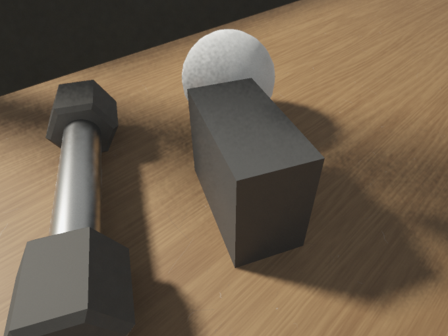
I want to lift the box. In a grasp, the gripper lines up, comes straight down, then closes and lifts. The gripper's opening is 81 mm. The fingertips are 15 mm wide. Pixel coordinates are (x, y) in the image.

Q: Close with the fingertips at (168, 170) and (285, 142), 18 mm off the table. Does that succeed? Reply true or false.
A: true
